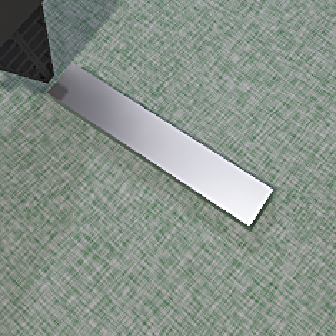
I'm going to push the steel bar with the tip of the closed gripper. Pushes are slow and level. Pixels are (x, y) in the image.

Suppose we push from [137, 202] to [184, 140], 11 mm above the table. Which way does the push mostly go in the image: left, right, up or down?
up

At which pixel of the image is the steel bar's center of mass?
[157, 143]

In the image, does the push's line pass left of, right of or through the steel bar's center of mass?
Right of it

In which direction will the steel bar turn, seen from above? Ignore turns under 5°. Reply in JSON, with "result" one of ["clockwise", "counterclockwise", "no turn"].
{"result": "counterclockwise"}
